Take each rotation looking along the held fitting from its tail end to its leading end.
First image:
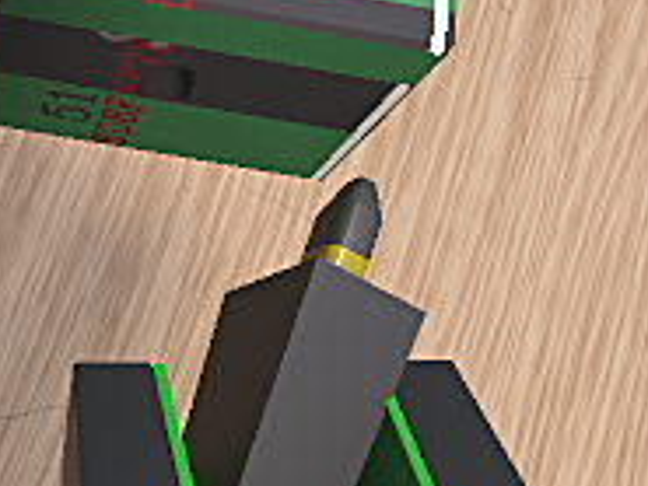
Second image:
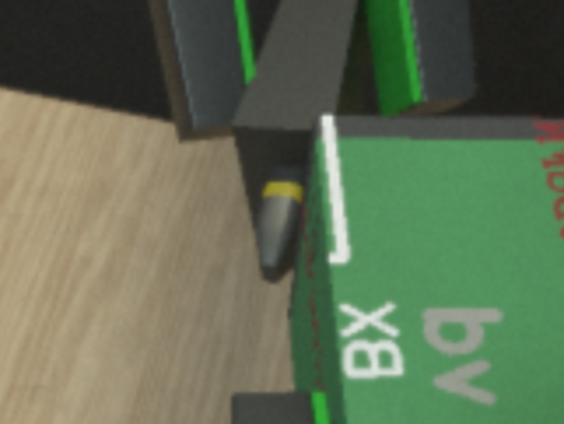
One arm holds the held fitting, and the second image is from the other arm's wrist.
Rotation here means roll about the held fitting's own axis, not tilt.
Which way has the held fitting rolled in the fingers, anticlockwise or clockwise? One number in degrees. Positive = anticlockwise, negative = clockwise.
-11.5
